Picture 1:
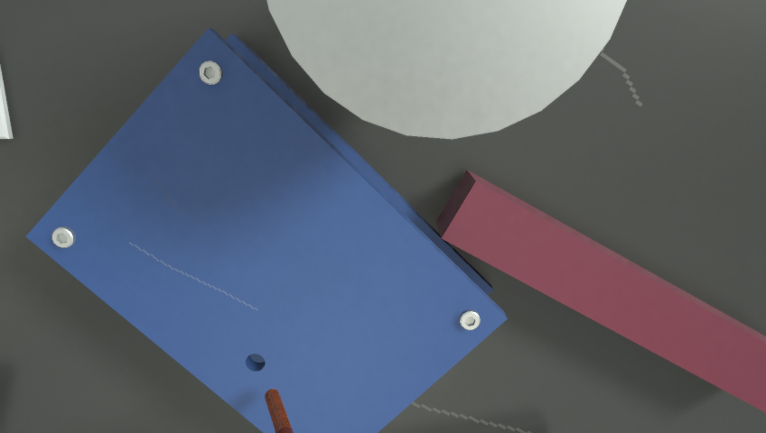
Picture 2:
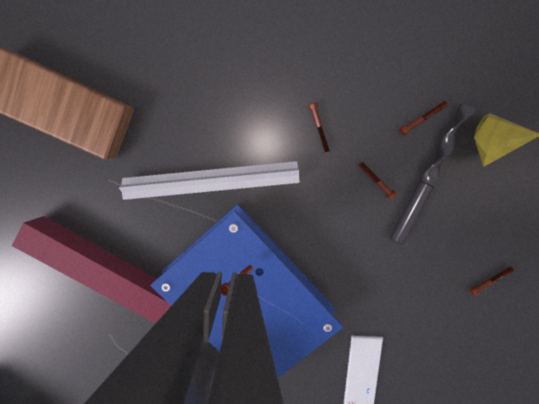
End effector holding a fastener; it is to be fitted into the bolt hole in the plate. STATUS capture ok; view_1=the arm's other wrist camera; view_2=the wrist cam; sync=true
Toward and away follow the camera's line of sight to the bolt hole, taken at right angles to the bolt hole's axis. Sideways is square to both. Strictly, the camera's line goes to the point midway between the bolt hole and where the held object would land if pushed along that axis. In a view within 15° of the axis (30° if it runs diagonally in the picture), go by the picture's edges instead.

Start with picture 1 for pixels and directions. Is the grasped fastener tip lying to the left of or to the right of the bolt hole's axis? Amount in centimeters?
Right, 0.56 cm
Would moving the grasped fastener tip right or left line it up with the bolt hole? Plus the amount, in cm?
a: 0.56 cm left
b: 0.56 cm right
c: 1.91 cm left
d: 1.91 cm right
a
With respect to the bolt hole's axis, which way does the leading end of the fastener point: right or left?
Left
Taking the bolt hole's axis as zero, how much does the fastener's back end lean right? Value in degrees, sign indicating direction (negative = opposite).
19.5
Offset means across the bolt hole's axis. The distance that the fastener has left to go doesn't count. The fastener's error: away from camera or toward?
Away from the camera.
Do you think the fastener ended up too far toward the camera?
No
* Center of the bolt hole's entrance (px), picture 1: (255, 362)
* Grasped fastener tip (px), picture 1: (271, 394)
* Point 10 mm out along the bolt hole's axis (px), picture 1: (243, 388)
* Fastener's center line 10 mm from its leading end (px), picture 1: (281, 423)
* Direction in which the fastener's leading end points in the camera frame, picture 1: [-0.36, -0.24, 0.90]
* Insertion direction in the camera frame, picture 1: [0.00, -0.25, 0.97]
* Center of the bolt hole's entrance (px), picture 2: (259, 272)
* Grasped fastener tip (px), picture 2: (250, 267)
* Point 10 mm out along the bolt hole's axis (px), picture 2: (259, 281)
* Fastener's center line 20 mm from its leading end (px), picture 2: (230, 285)
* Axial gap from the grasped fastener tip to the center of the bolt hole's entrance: 0.54 cm
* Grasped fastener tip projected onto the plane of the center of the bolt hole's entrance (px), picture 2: (250, 263)
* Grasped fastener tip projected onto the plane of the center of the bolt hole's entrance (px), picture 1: (276, 380)
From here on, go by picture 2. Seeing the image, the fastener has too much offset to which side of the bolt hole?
The left
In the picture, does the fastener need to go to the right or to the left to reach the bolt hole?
It needs to go to the right.
